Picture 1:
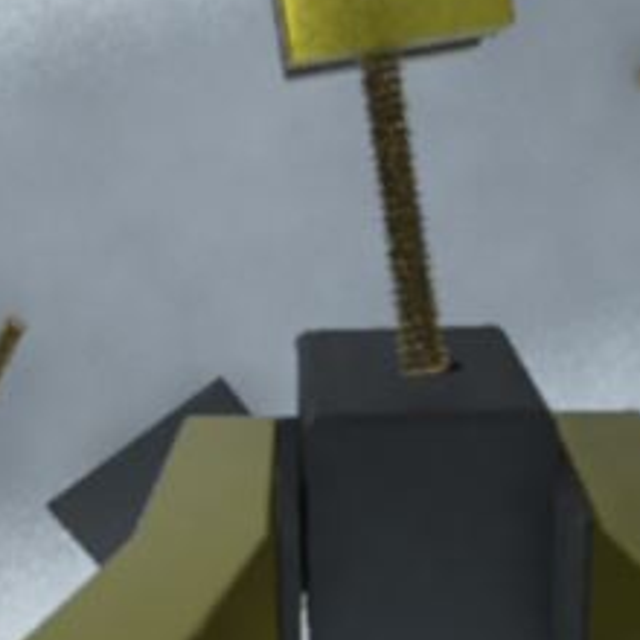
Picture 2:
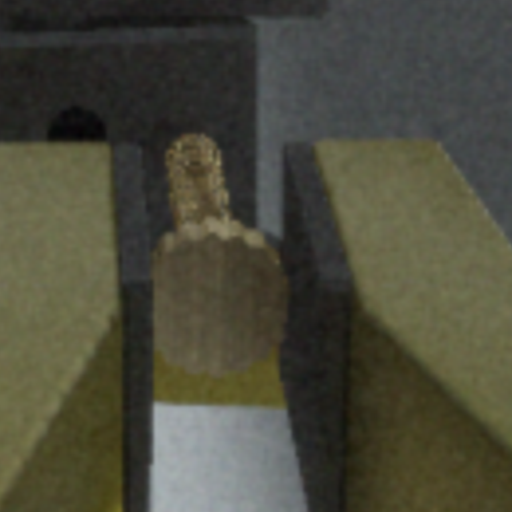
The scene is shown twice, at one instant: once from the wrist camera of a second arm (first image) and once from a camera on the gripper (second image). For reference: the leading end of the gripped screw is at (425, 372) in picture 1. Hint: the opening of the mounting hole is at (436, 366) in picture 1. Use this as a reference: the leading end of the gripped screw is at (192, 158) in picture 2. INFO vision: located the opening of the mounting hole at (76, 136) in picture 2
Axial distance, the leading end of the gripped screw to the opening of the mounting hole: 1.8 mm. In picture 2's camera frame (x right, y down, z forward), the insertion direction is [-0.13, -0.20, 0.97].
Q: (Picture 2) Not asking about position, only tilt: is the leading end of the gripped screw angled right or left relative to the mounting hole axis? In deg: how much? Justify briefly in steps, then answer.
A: Leading end at (192, 158)
30 mm back along its center line: (214, 299)
If it were straight, that would be at (290, 234)
The difference has a component of 72.6 px left
At about 15.7 px/mm, that's 72.6 / 15.7 = 4.6 mm
Its back end leans asin(4.6 / 30) = 9° that way, so its leading end points right
Answer: Right, 9 degrees
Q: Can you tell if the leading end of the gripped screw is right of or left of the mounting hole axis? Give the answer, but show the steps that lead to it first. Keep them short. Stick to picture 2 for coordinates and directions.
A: Leading end at (192, 158), mounting hole at (76, 136)
Gap along the axis ≈ 1.8 mm
Pushed straight in, it lands at (187, 154)
Its miss has a component of 110.9 px right
Scale that way ≈ 13.24 px/mm
Offset = 110.9 / 13.24 = 8.4 mm
Answer: Right
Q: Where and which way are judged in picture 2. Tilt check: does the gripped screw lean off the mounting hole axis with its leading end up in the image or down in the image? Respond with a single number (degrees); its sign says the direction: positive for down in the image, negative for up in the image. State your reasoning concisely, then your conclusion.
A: Leading end at (192, 158)
30 mm back along its center line: (214, 299)
If it were straight, that would be at (290, 234)
The difference has a component of 65.6 px down in the image
At about 15.71 px/mm, that's 65.6 / 15.71 = 4.2 mm
Its back end leans asin(4.2 / 30) = 8° that way, so its leading end points up in the image
Answer: -8
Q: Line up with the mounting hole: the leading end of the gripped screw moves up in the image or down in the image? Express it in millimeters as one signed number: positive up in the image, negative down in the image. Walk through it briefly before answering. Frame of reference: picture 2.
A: Leading end at (192, 158), mounting hole at (76, 136)
Gap along the axis ≈ 1.8 mm
Pushed straight in, it lands at (187, 154)
Its miss has a component of 20.4 px down in the image
Scale that way ≈ 13.3 px/mm
Offset = 20.4 / 13.3 = 1.5 mm
Answer: 1.5
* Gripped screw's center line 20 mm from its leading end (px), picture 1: (386, 112)
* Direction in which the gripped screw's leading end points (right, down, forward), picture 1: [0.16, 0.98, 0.15]
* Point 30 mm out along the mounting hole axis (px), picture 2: (152, 208)
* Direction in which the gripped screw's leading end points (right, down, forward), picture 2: [0.02, -0.34, 0.94]
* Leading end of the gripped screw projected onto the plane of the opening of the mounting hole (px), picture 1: (425, 394)
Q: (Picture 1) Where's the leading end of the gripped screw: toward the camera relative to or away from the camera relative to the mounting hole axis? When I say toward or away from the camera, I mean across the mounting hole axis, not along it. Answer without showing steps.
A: Toward
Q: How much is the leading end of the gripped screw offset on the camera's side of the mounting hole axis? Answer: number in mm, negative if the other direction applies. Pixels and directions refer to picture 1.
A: 8.5
